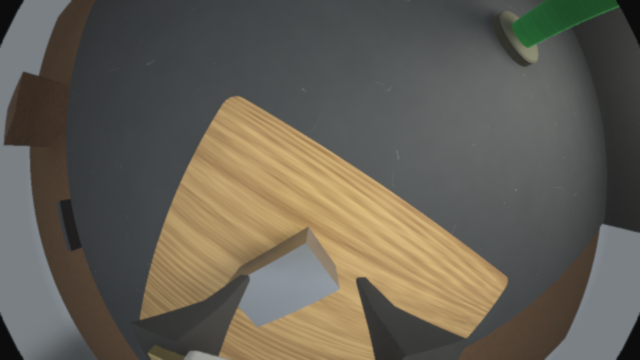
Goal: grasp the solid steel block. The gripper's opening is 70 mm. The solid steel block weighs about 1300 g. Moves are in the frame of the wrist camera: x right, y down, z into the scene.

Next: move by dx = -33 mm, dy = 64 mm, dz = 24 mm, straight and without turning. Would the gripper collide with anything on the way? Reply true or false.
false

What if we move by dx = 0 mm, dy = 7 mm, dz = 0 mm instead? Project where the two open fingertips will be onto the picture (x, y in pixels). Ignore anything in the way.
(250, 286) and (355, 289)

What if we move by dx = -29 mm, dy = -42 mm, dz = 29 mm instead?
(223, 209) and (312, 211)
